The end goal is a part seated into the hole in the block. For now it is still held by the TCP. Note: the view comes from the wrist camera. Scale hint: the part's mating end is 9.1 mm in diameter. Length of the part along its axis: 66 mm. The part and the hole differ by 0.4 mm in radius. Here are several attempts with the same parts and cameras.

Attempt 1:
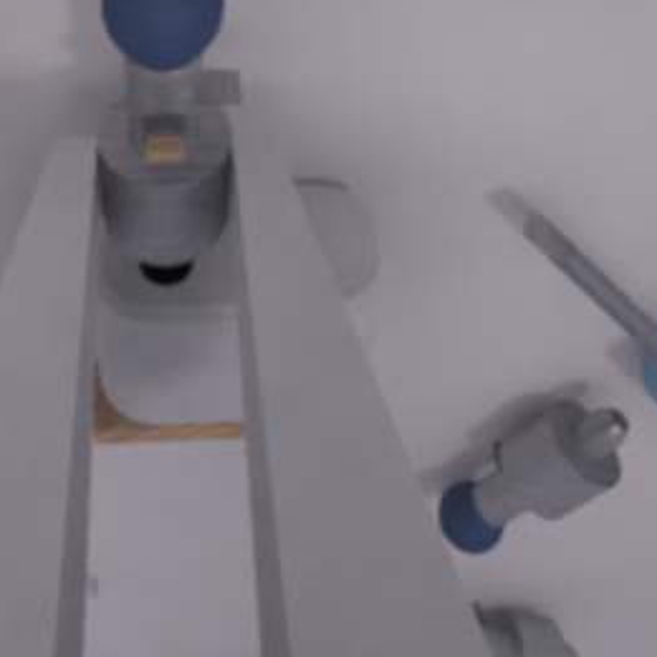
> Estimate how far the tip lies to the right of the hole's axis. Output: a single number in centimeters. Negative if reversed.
0.00
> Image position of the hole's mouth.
(166, 262)

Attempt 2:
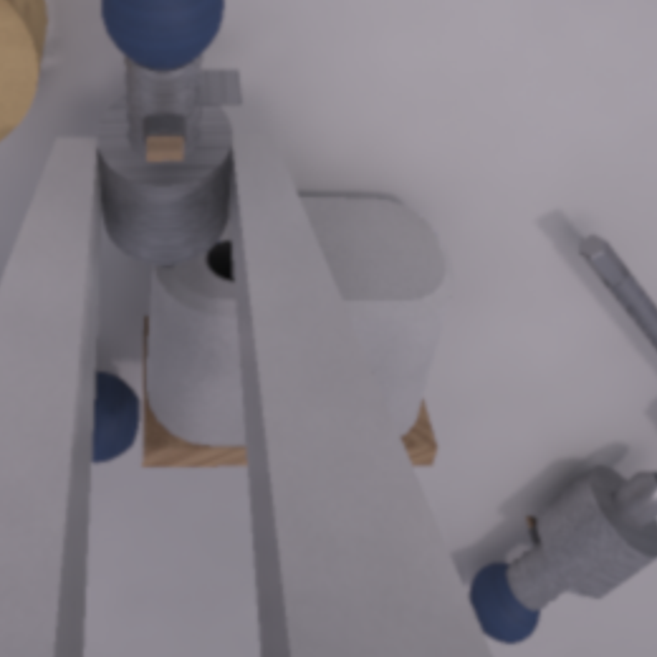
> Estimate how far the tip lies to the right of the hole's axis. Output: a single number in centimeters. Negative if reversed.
-1.20
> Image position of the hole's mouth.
(233, 260)

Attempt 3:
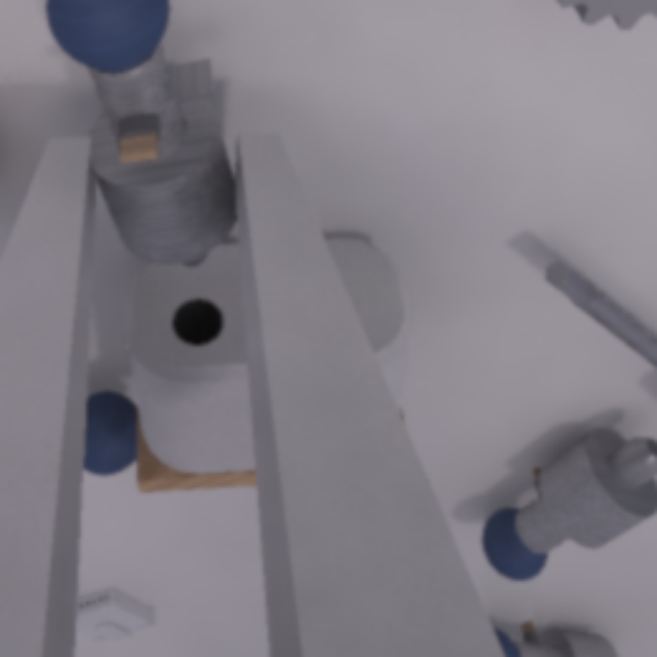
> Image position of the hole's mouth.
(198, 321)

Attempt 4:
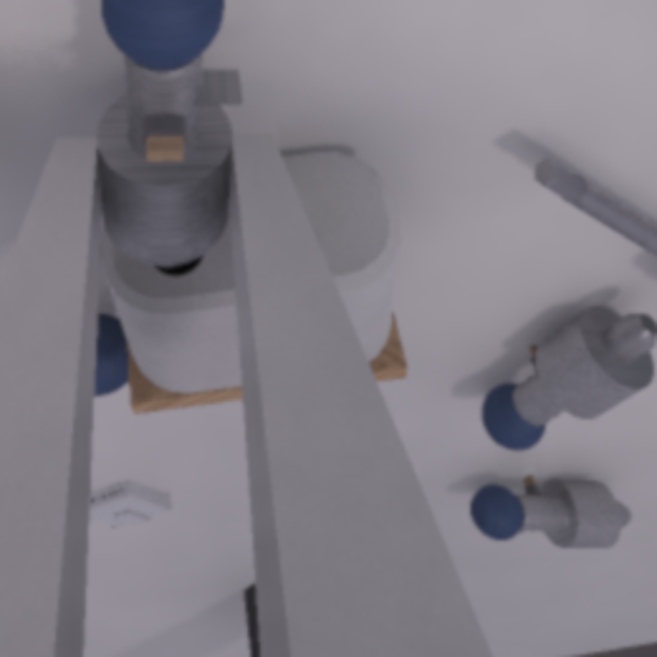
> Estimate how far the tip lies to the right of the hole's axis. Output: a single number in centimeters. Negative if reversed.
-0.21
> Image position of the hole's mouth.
(177, 251)

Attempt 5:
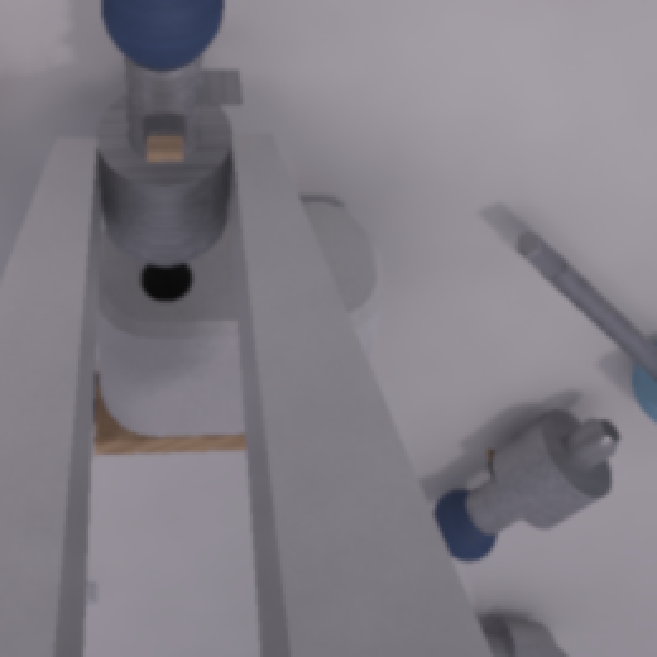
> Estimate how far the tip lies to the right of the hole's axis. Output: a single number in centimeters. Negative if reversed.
0.00
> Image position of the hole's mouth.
(166, 278)

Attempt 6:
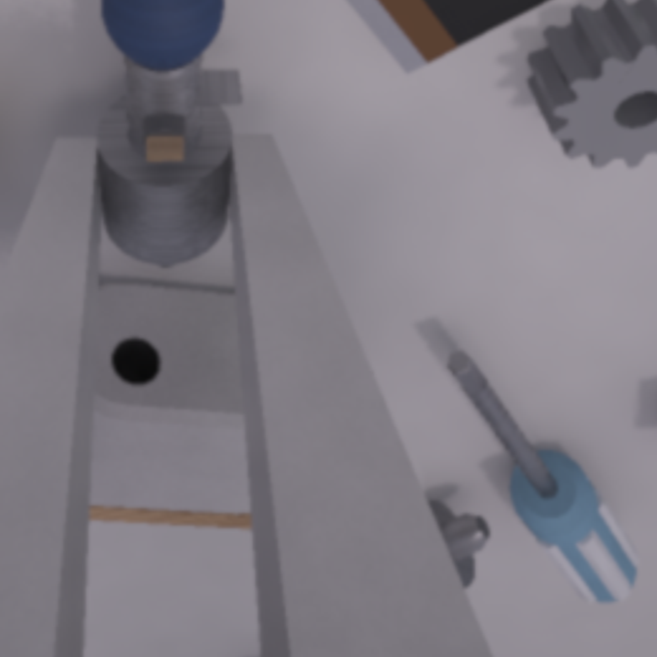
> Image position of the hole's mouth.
(136, 361)

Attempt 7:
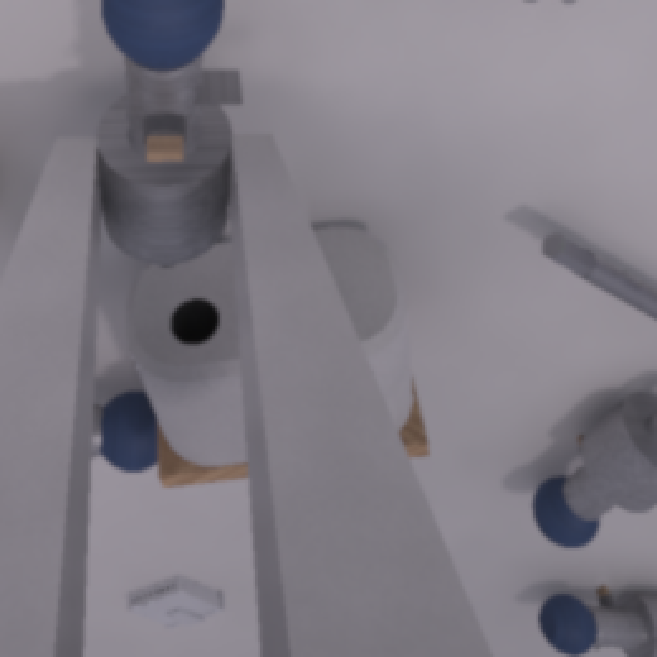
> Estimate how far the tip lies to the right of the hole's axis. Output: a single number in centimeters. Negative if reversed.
-0.13
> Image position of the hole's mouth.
(194, 321)

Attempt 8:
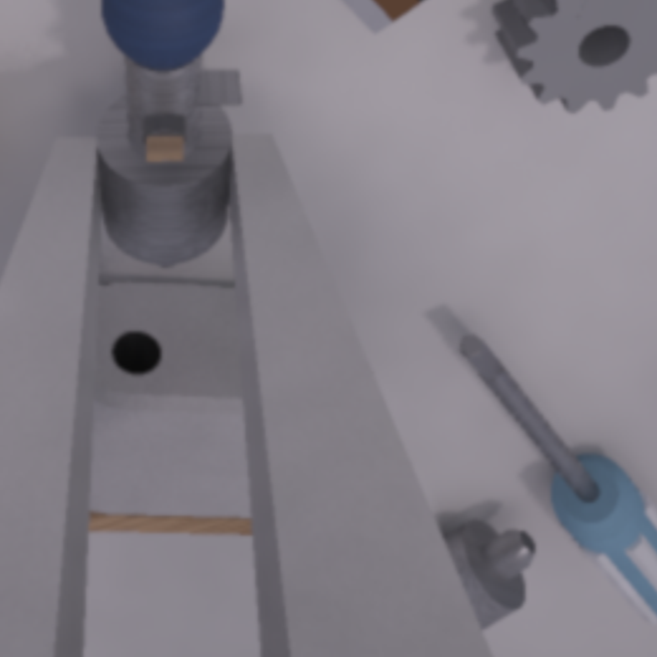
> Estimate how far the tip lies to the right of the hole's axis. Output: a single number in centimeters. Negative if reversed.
0.23
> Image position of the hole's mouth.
(136, 352)
